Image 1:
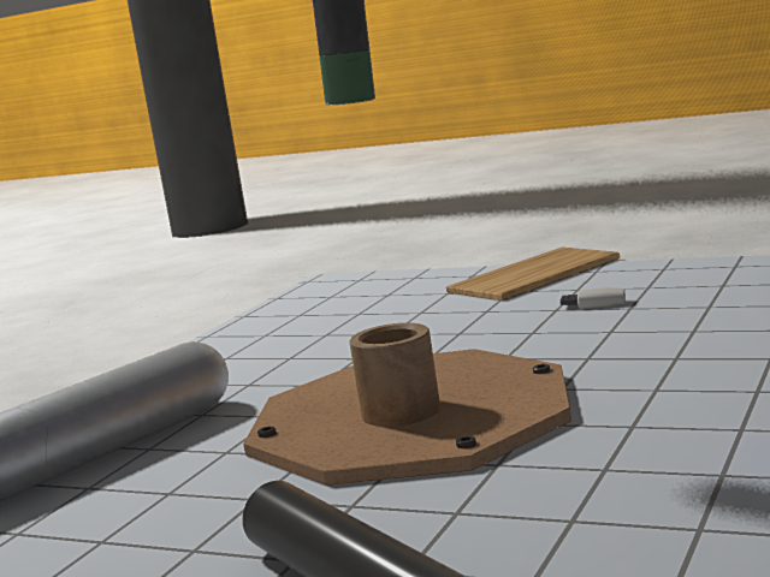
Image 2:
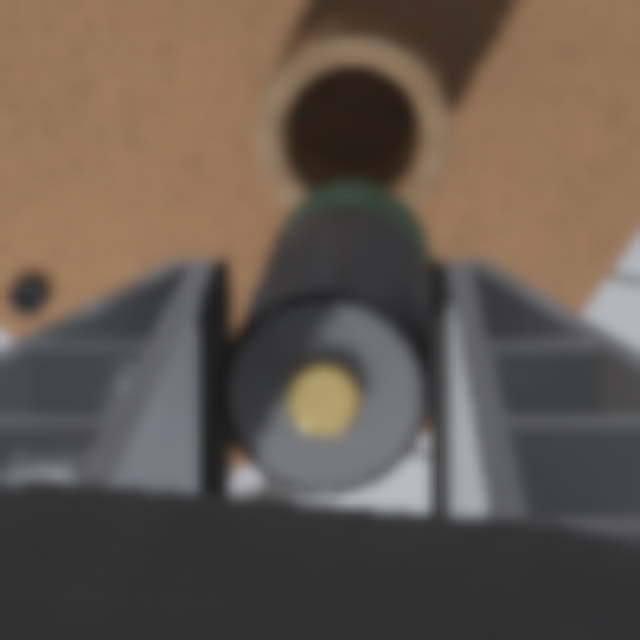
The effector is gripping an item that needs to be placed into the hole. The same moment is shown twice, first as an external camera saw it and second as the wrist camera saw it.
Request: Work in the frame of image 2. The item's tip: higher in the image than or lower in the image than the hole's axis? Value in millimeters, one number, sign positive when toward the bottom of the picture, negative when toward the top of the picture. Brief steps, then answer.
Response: Tip at [352, 259], hole at [353, 132]
Gap along the axis ≈ 68.9 mm
Pushed straight in, it lands at [360, 138]
Its miss has a component of 5.1 px toward the bottom of the picture
Scale that way ≈ 8.16 px/mm
Offset = 5.1 / 8.16 = 0.6 mm
Answer: 0.6
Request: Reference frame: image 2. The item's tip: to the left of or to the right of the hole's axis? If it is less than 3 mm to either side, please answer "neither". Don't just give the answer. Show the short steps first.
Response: Tip at [352, 259], hole at [353, 132]
Gap along the axis ≈ 68.9 mm
Pushed straight in, it lands at [360, 138]
Its miss has a component of 7.0 px to the right
Scale that way ≈ 8.26 px/mm
Offset = 7.0 / 8.26 = 0.8 mm
Answer: neither
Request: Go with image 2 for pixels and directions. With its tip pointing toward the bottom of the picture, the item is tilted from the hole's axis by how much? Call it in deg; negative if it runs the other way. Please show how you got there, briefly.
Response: Tip at [352, 259]
50 mm back along its center line: [324, 396]
If it were straight, that would be at [341, 416]
The difference has a component of 20.3 px toward the top of the picture
At about 14.29 px/mm, that's 20.3 / 14.29 = 1.4 mm
Its rear end leans asin(1.4 / 50) = 2° that way, so its tip points toward the bottom of the picture
Answer: 2
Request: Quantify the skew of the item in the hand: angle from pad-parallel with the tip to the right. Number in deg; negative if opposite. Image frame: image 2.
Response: 1
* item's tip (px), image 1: [350, 102]
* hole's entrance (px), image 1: [389, 334]
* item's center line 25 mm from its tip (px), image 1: [339, 11]
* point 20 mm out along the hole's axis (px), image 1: [379, 269]
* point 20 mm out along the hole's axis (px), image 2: [350, 160]
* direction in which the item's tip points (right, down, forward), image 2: [0.02, -0.15, 0.99]
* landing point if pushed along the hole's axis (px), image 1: [386, 335]
